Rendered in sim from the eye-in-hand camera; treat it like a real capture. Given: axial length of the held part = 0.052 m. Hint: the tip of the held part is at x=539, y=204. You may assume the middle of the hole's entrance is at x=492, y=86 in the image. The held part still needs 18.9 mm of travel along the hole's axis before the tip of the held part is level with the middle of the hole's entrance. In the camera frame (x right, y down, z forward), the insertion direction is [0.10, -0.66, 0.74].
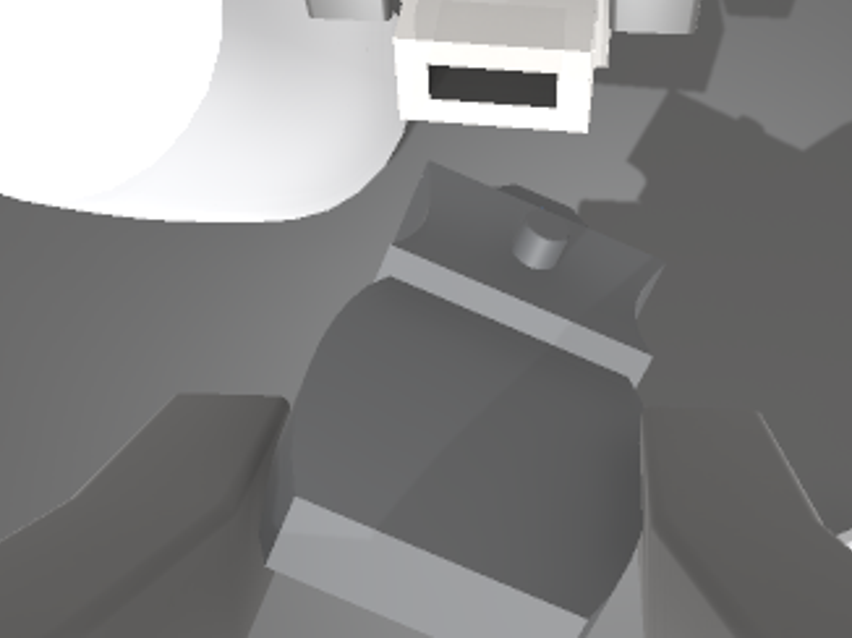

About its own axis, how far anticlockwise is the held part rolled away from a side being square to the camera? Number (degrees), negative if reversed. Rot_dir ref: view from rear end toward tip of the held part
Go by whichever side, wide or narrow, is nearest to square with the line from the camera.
-7

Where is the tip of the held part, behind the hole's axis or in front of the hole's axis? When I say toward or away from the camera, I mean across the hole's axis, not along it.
In front

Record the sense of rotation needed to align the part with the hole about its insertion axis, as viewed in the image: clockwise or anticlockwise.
anticlockwise

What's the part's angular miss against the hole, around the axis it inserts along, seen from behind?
19 degrees clockwise

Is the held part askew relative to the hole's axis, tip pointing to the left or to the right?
Right

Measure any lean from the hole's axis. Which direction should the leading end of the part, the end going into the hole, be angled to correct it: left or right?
left

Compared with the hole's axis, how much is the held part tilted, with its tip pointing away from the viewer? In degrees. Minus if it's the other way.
17

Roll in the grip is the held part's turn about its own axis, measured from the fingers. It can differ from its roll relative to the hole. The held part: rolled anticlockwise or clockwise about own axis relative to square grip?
Clockwise

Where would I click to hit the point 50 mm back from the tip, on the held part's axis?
x=430, y=572

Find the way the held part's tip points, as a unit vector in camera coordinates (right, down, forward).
[0.16, -0.40, 0.90]

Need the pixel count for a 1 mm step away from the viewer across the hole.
6.3

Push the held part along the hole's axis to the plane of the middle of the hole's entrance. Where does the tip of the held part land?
x=556, y=74

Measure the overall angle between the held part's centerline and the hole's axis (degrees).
18°
